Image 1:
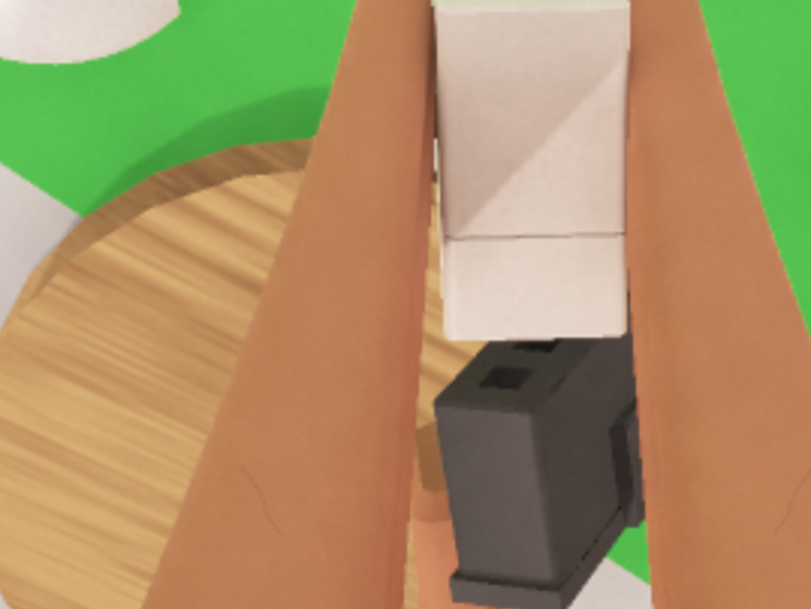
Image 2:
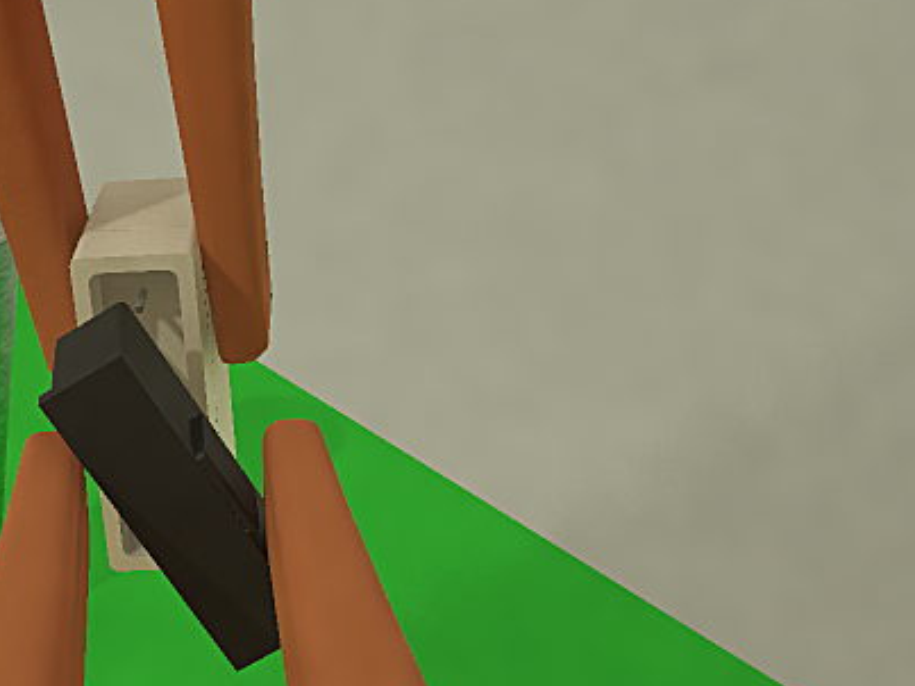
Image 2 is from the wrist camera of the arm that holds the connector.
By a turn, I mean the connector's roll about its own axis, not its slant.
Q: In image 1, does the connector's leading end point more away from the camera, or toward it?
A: Toward
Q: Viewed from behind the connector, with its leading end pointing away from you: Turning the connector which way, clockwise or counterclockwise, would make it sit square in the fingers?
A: Clockwise
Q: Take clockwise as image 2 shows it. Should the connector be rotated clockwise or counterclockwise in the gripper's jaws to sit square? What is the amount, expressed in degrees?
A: Clockwise, 30°
